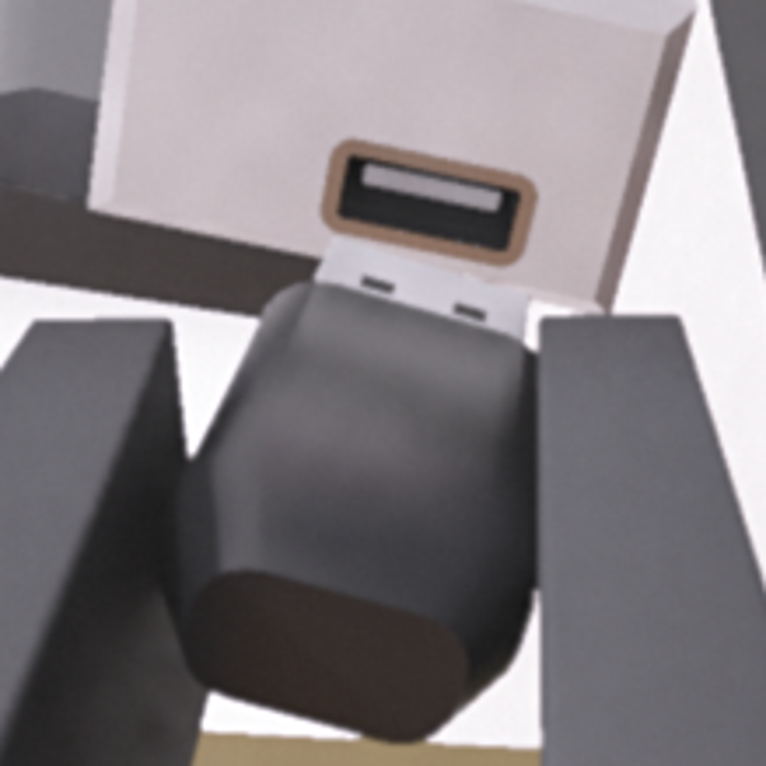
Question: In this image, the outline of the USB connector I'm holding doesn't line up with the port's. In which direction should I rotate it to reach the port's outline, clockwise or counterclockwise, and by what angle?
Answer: Counterclockwise, 4°.
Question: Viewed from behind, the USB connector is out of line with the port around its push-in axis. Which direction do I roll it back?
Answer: Counterclockwise
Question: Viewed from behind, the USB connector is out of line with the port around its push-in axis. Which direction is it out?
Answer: Clockwise
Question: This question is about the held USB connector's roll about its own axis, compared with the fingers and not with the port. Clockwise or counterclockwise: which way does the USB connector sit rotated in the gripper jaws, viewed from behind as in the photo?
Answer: Clockwise
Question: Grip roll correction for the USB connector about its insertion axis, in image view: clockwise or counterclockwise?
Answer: counterclockwise
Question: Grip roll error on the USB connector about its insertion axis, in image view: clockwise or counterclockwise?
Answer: clockwise
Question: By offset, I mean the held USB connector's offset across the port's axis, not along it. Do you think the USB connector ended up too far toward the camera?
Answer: Yes
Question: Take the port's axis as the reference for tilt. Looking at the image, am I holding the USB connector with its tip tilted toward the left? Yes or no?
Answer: No
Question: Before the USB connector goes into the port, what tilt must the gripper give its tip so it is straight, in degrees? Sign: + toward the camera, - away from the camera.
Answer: +5°
